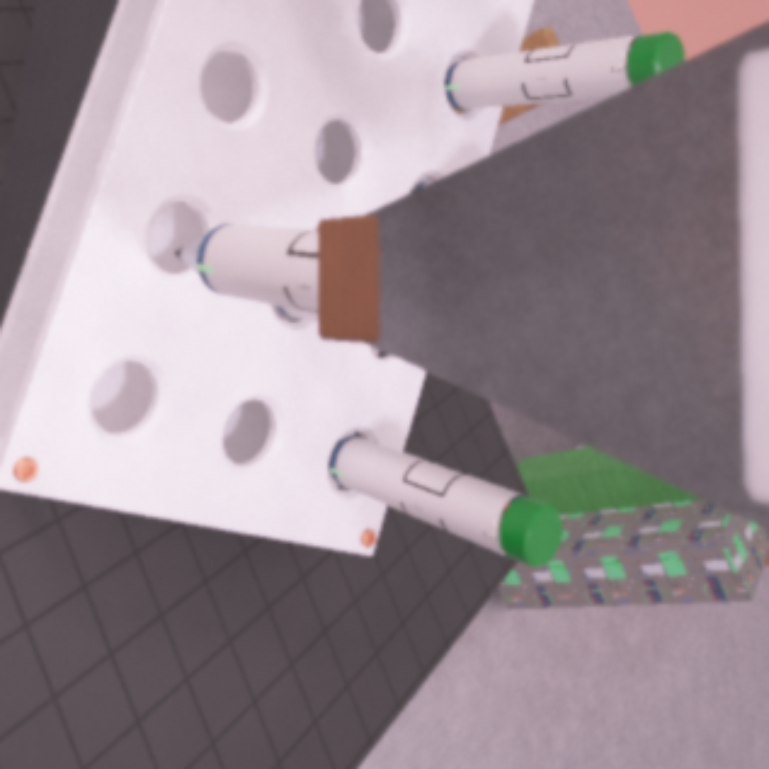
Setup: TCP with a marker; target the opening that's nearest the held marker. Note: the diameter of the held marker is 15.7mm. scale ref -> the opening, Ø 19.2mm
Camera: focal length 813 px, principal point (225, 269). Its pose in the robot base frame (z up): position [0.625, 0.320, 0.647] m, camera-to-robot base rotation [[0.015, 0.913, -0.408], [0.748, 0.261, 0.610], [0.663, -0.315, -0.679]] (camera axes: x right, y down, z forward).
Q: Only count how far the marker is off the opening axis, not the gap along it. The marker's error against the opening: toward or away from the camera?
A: Toward

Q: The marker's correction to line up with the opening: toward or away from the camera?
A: Away

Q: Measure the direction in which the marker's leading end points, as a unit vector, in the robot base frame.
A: [-0.42, 0.03, -0.91]

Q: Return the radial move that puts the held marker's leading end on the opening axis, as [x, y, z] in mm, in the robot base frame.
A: [-4.5, 7.7, 2.3]

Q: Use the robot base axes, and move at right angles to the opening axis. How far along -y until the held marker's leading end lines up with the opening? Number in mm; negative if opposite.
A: -7.7

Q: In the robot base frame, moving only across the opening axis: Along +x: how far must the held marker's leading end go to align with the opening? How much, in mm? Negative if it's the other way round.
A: -4.5

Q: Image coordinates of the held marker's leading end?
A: (177, 253)

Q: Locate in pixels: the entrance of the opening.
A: (183, 239)

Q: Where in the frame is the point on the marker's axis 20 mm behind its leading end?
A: (227, 259)

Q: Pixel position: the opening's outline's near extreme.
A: (151, 235)

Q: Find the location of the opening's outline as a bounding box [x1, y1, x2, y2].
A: [151, 201, 214, 276]

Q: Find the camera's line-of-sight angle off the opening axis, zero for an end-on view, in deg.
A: 33

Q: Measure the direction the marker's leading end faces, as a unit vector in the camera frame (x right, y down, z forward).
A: [-0.59, -0.09, 0.80]

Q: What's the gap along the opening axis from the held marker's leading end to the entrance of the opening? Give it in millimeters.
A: 11.1 mm

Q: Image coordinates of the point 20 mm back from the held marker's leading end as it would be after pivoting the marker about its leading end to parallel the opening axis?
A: (227, 259)
